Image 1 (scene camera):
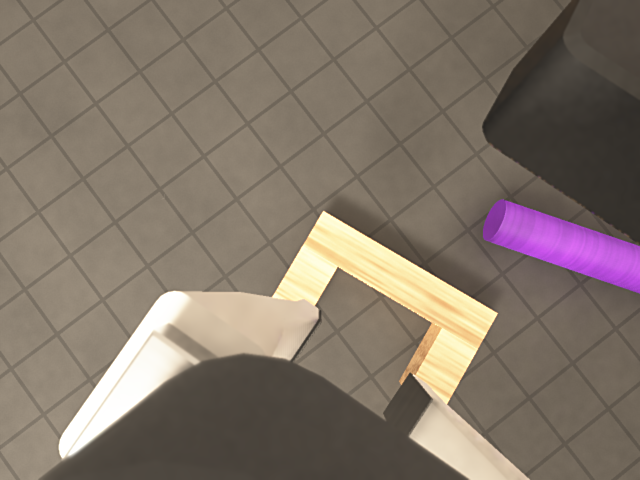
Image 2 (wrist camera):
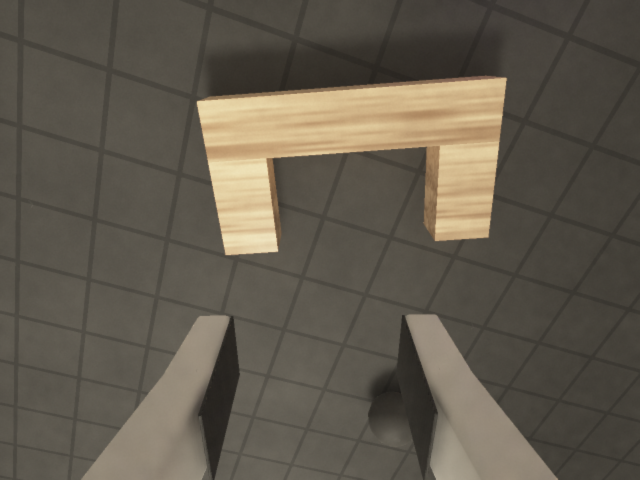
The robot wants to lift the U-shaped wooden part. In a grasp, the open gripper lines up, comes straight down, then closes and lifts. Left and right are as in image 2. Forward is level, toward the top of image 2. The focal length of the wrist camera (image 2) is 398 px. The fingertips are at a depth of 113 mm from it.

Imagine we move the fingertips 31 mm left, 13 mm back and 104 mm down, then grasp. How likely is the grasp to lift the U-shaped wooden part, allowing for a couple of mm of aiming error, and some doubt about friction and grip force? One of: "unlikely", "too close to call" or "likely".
likely

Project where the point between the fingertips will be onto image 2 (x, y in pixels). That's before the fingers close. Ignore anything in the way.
(259, 237)

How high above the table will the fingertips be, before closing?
14 mm

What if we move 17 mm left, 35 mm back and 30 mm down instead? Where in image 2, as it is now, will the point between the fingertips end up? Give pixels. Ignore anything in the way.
(274, 366)
